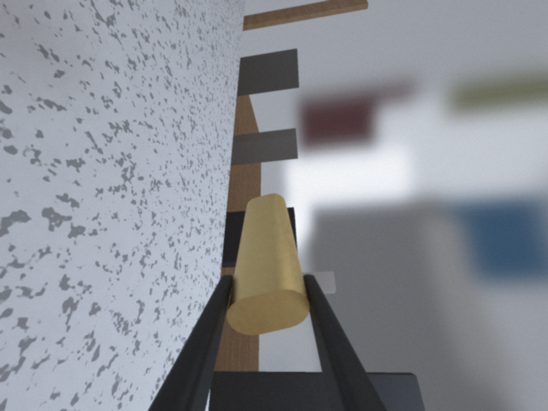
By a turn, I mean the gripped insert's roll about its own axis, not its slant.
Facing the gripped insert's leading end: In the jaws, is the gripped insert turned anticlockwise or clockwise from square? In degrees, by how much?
clockwise, 16.0°
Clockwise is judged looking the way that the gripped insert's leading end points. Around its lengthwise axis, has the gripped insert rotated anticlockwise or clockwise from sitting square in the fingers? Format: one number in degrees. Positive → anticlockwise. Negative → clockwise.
16.0
